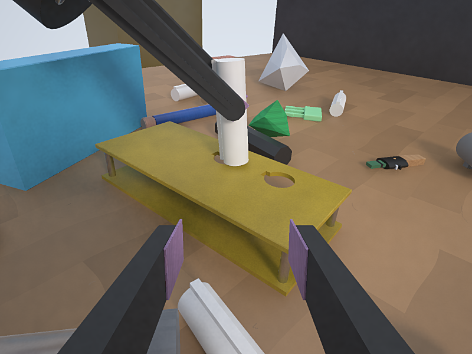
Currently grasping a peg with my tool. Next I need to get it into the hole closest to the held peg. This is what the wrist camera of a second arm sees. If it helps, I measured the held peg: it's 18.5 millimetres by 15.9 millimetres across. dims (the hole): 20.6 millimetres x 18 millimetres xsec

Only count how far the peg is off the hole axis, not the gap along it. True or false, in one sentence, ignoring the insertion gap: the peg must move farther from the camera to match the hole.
True, it must move farther from the camera.
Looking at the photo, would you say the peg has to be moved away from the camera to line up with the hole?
Yes
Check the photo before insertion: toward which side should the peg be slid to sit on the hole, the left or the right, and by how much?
The left, 6 mm
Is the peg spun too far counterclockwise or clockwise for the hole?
Counterclockwise
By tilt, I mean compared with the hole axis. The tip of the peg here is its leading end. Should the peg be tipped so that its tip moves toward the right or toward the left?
Its tip should move toward the left.
